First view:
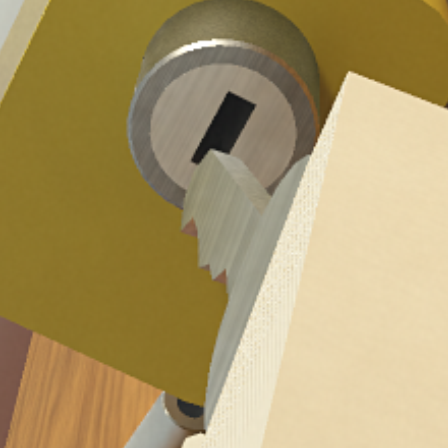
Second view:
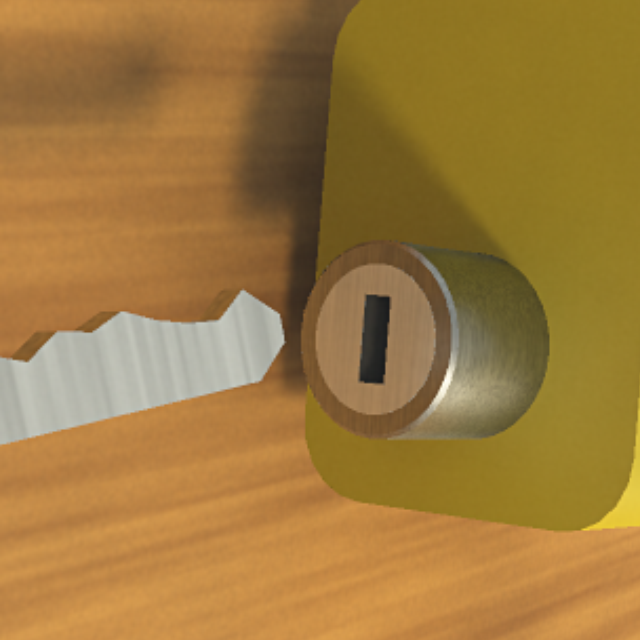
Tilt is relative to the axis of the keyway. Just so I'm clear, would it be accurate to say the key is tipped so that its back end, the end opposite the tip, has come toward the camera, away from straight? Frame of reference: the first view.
Yes
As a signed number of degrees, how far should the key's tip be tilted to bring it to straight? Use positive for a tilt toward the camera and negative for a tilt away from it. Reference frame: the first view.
+11.5°
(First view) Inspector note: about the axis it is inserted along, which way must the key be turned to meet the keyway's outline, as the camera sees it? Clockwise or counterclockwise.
clockwise
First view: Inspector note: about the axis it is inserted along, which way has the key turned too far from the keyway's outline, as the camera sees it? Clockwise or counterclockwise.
counterclockwise
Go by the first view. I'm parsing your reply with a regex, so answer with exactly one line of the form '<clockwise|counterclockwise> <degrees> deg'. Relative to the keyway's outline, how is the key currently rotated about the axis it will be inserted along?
counterclockwise 5.8 deg
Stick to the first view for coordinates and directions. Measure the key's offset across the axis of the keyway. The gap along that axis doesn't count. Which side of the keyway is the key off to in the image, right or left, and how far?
Left, 1.0 mm
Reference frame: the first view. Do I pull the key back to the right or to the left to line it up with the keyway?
right
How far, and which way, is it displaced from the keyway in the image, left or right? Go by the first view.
1.0 mm left
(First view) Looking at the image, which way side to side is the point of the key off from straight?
Left
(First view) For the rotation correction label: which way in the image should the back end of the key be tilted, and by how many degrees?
Left, 11.1°
